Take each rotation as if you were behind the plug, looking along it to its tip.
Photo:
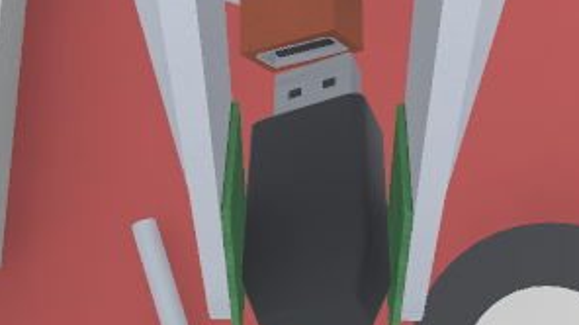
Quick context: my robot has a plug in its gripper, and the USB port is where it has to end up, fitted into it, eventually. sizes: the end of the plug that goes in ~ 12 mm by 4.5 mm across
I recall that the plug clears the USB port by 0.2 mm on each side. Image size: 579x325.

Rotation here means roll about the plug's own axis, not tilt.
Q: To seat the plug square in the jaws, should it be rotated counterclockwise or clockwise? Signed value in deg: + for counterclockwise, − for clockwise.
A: -23

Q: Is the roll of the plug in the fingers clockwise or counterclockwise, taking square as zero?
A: counterclockwise
